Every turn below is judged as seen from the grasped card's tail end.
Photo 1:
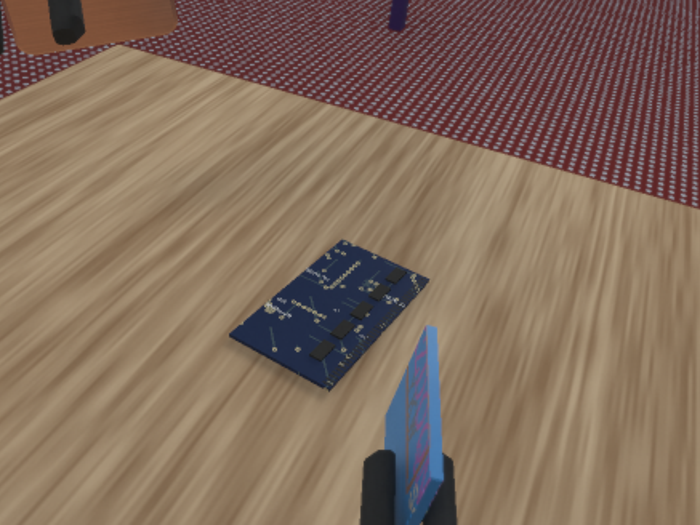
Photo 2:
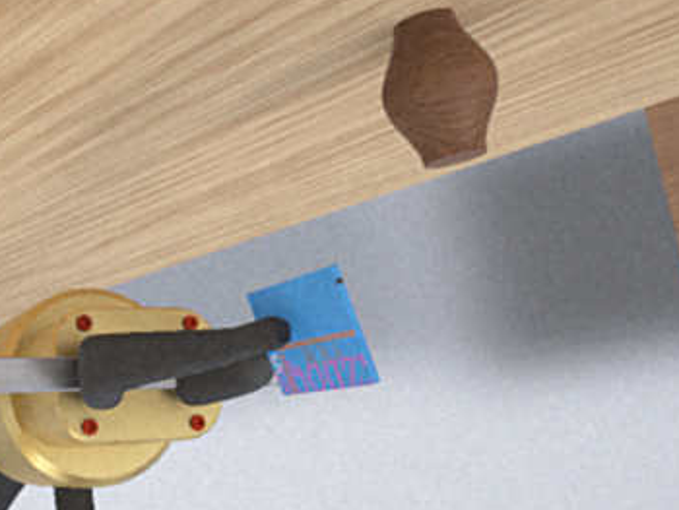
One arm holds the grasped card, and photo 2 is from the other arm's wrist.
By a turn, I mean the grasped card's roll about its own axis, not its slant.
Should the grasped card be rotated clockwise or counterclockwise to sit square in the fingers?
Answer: Counterclockwise
